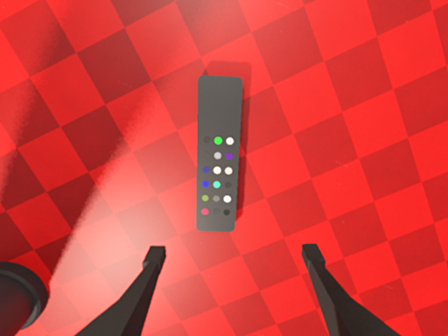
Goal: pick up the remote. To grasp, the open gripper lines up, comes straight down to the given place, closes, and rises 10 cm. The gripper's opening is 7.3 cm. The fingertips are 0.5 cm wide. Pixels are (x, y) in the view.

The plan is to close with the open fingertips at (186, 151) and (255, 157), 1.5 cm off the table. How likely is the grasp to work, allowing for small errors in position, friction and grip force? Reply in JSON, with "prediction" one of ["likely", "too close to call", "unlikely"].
{"prediction": "too close to call"}
